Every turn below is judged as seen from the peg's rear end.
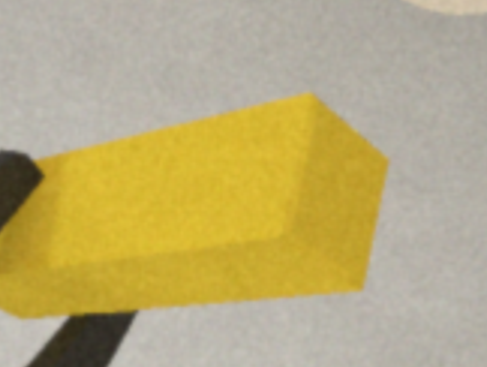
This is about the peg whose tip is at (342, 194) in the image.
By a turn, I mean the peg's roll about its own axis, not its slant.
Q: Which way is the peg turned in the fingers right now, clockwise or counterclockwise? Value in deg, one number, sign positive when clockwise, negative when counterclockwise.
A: 21
